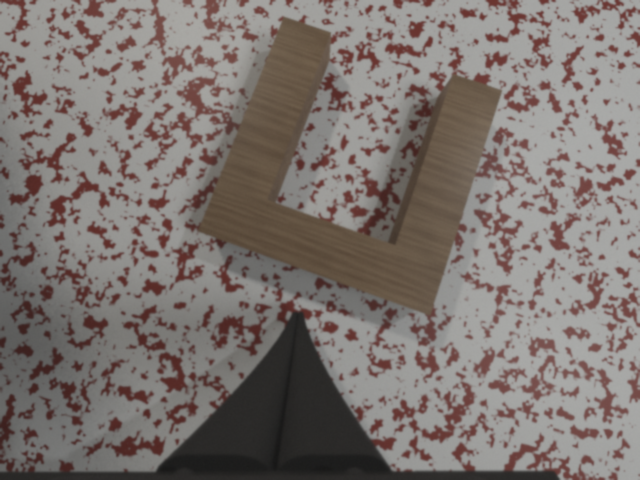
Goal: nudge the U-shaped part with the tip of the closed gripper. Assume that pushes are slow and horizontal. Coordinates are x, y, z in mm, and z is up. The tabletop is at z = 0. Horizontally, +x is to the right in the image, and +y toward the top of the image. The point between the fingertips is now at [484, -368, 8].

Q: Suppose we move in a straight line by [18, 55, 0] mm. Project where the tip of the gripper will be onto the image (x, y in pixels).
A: [335, 205]

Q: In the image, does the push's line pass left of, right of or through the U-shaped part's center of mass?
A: Through it

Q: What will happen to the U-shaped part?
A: It slides along with almost no turn.

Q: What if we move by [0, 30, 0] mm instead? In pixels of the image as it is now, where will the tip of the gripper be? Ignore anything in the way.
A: [298, 256]

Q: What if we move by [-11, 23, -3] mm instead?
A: [276, 271]

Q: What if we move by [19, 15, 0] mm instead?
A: [338, 287]

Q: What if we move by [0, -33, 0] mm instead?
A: [297, 390]
